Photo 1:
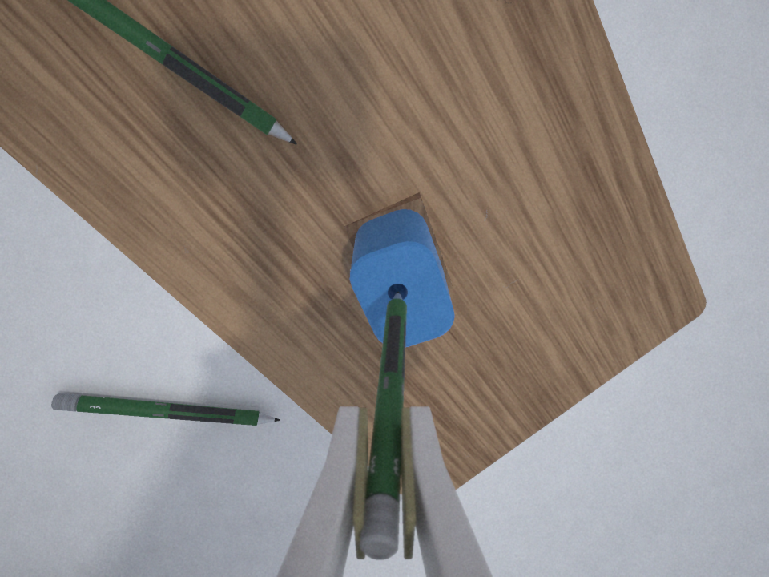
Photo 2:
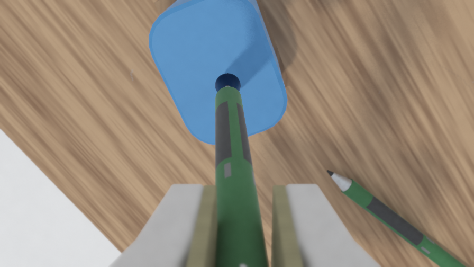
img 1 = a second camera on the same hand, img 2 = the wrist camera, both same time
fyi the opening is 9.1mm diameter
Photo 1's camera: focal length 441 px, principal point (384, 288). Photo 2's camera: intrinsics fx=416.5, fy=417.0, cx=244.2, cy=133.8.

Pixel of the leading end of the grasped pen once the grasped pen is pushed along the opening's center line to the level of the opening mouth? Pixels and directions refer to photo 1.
(398, 292)
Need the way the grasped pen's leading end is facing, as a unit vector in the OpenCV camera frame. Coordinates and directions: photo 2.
[-0.06, -0.42, 0.91]
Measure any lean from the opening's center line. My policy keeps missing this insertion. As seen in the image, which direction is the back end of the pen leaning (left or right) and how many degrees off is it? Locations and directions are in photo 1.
Left, 3.6 degrees
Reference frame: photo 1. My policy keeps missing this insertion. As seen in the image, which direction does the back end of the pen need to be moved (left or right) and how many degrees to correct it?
Right, 3.6 degrees
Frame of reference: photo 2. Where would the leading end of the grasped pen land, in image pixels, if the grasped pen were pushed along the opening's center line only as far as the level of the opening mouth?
(227, 86)
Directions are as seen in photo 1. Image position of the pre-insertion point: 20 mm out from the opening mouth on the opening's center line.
(398, 316)
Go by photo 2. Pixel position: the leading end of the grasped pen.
(227, 86)
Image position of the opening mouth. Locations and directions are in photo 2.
(227, 85)
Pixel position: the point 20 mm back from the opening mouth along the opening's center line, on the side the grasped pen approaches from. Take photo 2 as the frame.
(225, 106)
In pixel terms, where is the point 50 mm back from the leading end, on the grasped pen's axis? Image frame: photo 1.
(392, 361)
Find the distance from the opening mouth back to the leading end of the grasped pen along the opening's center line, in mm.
0.2 mm
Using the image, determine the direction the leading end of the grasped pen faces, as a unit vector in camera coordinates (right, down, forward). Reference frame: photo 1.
[0.06, -0.48, 0.88]
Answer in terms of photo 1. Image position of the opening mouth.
(397, 292)
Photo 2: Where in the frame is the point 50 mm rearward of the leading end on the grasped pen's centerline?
(232, 151)
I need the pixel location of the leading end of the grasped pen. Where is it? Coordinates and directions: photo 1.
(398, 292)
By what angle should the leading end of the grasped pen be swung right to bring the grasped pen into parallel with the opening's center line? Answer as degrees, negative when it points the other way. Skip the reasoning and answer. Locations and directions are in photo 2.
3.6
